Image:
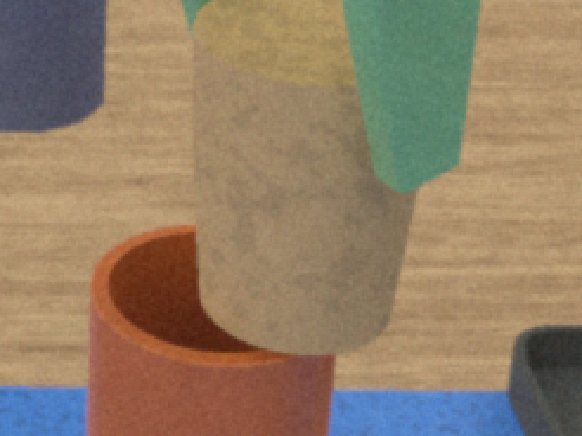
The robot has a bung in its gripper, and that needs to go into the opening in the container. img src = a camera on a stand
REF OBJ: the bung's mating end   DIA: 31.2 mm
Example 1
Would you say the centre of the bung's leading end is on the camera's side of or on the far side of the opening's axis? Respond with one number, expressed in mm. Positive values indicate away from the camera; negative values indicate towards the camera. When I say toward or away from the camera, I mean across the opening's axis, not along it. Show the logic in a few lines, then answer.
Bottom at (294, 298), opening at (213, 289)
Gap along the axis ≈ 1.4 mm
Pushed straight in, it lands at (293, 306)
Its miss has a component of 8.2 px towards the camera
Scale that way ≈ 3.84 px/mm
Offset = 8.2 / 3.84 = 2.1 mm
Final answer: -2.1
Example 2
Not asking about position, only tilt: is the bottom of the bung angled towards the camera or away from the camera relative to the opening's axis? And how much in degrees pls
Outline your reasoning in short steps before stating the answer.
If it were straight, the bung would be seen about 57° from end-on
It's seen about 57° from end-on
Its rear end leans 57 - 57 = 0°
Final answer: 0°
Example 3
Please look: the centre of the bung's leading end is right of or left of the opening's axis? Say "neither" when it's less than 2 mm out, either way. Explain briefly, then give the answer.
Bottom at (294, 298), opening at (213, 289)
Gap along the axis ≈ 1.4 mm
Pushed straight in, it lands at (293, 306)
Its miss has a component of 80.9 px right
Scale that way ≈ 6.93 px/mm
Offset = 80.9 / 6.93 = 11.7 mm
Final answer: Right
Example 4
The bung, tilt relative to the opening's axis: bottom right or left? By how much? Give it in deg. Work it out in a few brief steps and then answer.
Bottom at (294, 298)
30 mm back along its center line: (308, 114)
If it were straight, that would be at (308, 114)
The difference has a component of 0.0 px left
At about 7.38 px/mm, that's 0.0 / 7.38 = 0.0 mm
Its rear end leans asin(0.0 / 30) = 0° that way
Final answer: 0°
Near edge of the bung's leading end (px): (292, 354)
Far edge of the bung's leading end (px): (295, 248)
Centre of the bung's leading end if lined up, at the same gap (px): (214, 281)
